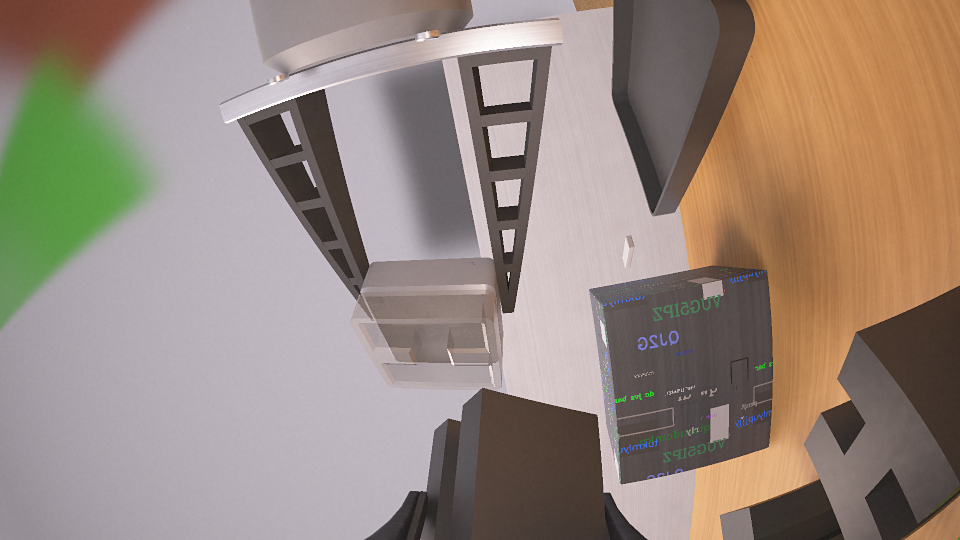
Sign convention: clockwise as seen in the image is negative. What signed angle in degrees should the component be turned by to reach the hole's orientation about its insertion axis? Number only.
31

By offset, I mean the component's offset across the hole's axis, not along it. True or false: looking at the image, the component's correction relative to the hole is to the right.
False

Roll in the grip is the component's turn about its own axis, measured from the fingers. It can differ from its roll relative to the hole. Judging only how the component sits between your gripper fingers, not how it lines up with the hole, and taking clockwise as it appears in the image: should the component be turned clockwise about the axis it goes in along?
No

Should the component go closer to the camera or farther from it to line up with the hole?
Farther
